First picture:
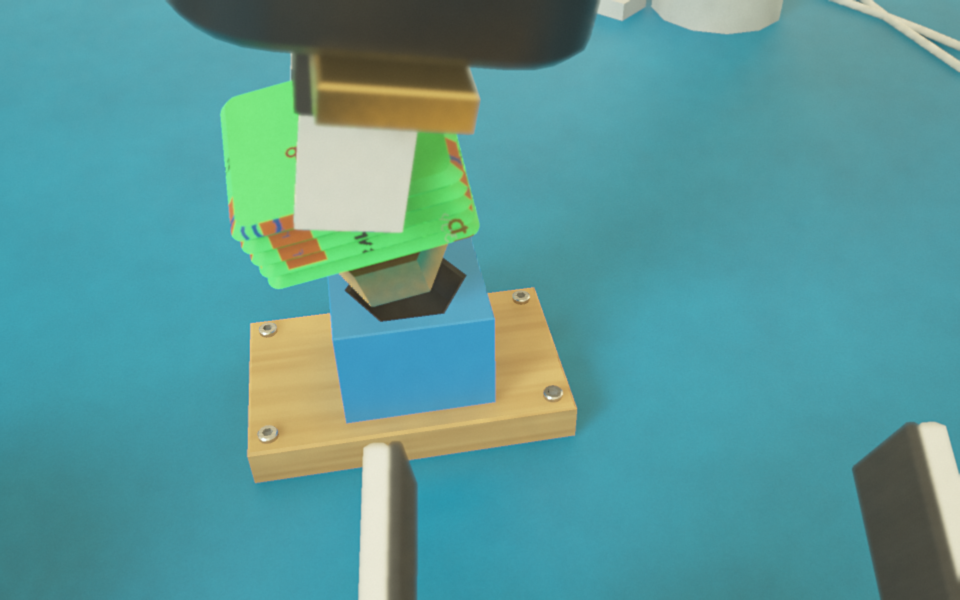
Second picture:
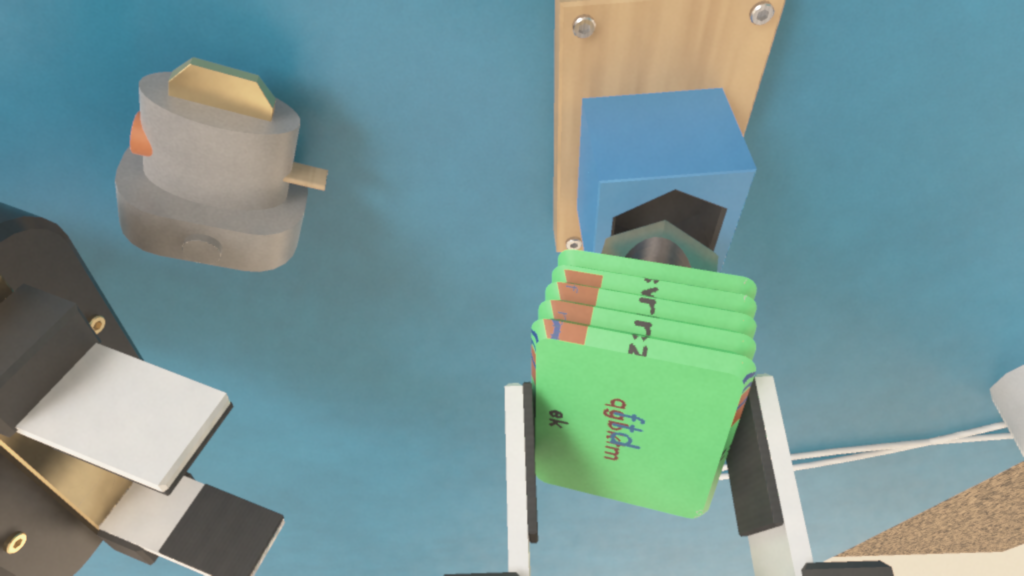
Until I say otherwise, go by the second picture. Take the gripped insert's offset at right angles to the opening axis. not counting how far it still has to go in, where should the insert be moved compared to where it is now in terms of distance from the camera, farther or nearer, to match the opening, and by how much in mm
farther, 4.1 mm

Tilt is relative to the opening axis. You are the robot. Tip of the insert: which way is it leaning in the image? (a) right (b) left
a

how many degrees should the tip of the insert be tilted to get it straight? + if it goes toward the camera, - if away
+18°

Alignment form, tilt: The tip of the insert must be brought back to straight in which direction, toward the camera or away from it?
The tip must be brought back 18° toward the camera.

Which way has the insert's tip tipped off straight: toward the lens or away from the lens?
Away from the lens, by 18°.

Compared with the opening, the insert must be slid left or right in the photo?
Right
